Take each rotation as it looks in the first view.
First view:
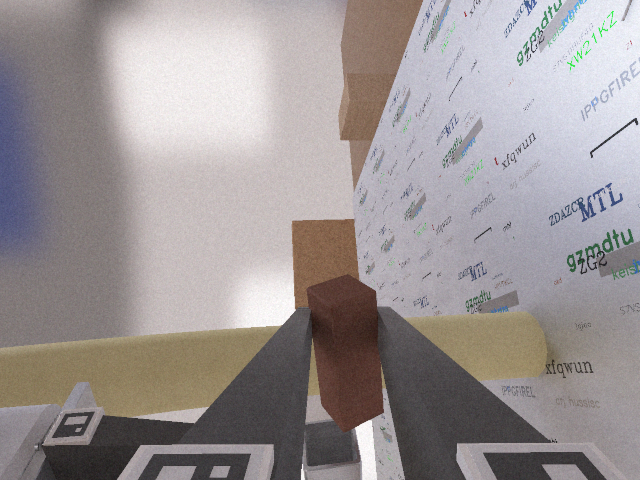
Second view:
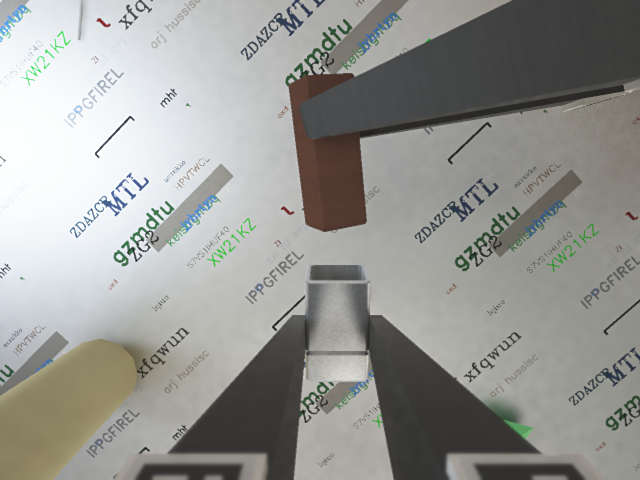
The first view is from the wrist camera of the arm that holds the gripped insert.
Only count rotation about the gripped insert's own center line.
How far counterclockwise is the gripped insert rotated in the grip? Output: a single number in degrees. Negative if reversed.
+29
